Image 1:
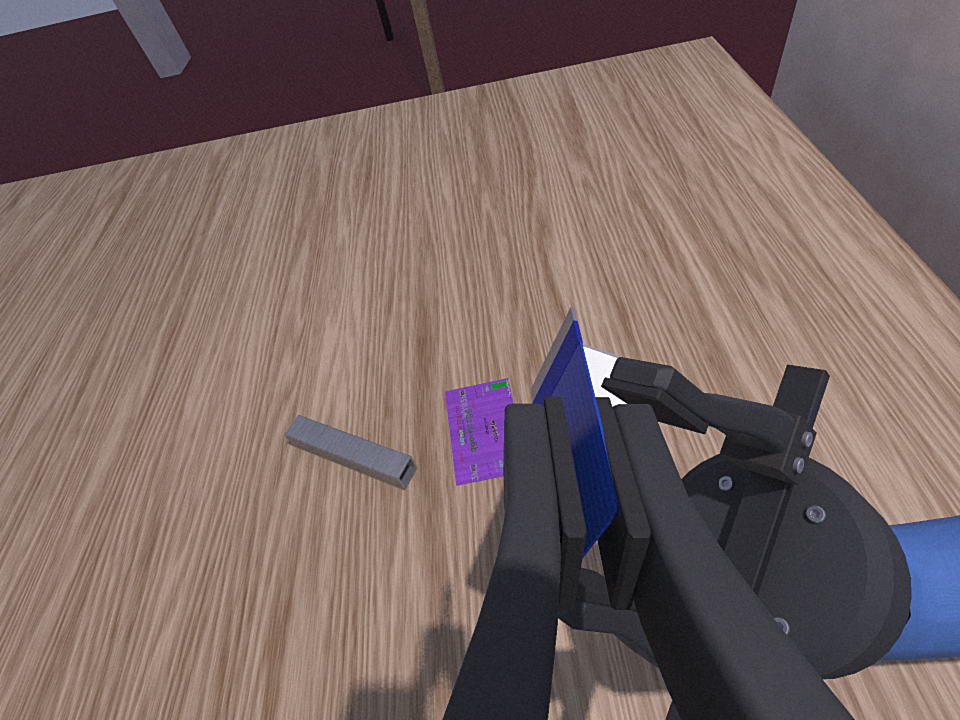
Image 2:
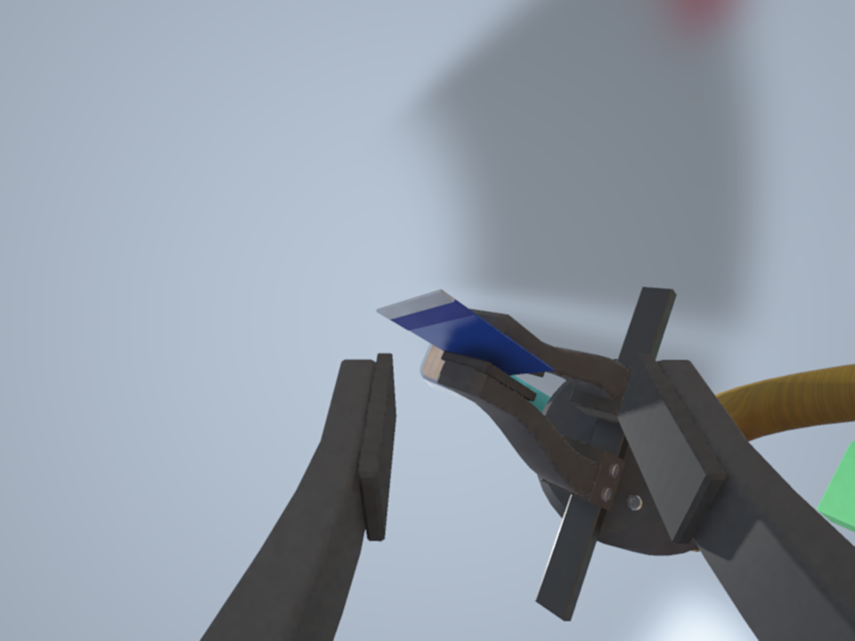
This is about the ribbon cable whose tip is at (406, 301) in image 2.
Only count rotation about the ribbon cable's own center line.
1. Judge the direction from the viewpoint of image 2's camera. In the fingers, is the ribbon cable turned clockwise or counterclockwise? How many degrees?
17 deg counterclockwise
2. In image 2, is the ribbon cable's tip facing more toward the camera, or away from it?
Toward
